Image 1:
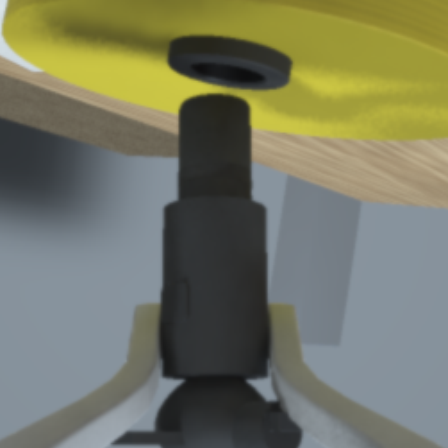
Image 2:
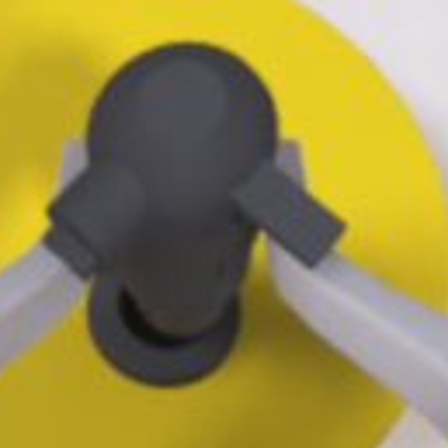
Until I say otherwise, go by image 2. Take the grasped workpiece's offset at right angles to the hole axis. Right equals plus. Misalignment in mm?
1.5 mm
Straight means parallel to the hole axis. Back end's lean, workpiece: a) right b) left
b
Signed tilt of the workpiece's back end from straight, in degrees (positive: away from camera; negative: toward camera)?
-12.5°
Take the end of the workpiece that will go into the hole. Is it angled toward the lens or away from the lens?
Away from the lens
